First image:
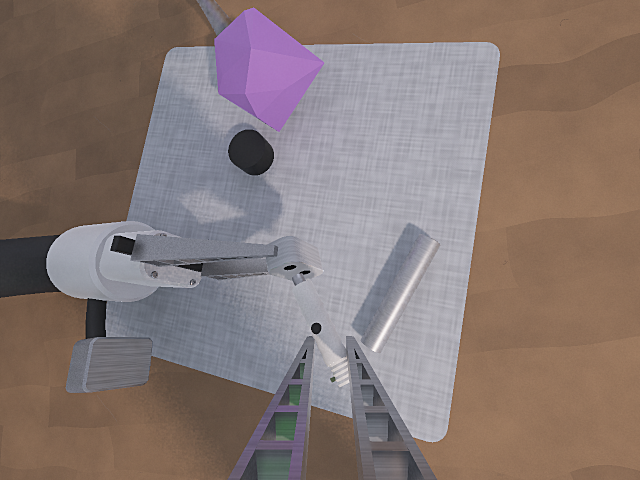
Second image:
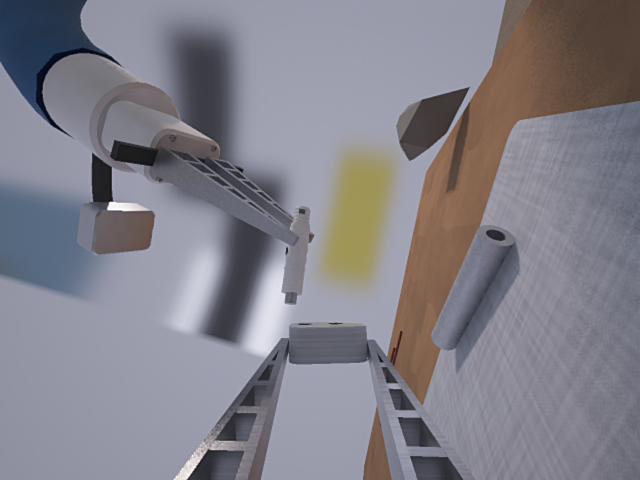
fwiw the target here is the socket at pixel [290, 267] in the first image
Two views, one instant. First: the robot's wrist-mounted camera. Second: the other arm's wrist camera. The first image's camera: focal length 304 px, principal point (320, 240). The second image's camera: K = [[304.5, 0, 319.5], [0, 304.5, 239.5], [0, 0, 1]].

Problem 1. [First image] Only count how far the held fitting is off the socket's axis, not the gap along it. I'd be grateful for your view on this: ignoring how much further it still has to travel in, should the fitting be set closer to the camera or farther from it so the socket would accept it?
farther

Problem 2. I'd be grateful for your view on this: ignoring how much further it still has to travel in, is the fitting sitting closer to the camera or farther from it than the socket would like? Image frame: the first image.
closer

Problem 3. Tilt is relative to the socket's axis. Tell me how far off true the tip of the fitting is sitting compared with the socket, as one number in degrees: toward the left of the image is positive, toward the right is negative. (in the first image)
14°

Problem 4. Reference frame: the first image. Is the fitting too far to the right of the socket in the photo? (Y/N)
Y

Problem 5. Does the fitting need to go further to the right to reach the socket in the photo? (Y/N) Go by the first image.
N
